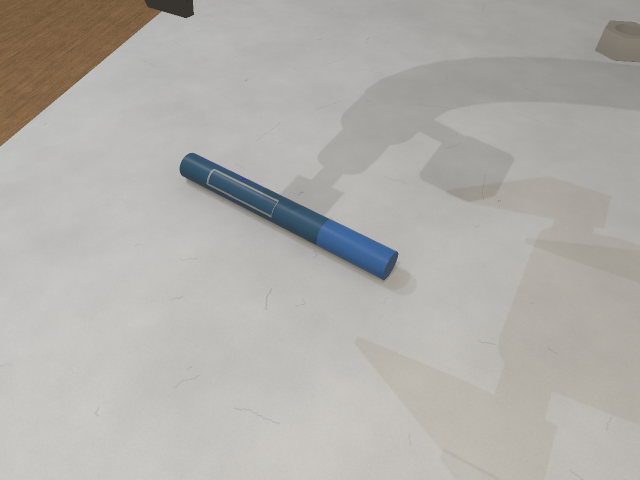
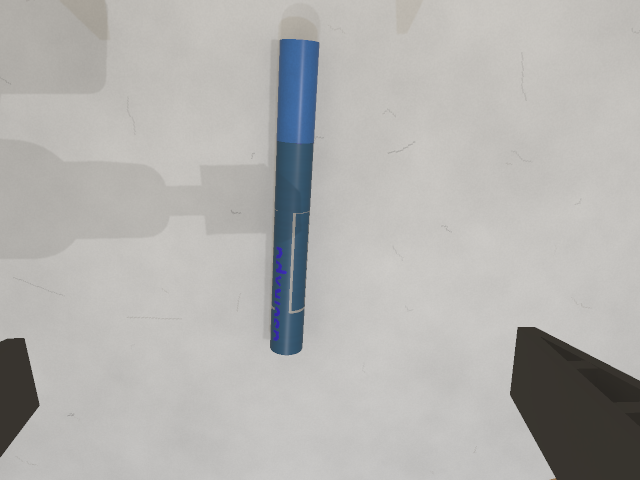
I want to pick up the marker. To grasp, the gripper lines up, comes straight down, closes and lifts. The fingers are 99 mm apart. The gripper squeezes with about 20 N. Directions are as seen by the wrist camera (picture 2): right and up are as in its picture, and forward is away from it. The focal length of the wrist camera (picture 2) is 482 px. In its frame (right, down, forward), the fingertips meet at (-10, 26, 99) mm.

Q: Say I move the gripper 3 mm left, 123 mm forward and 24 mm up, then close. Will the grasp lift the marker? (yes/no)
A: yes
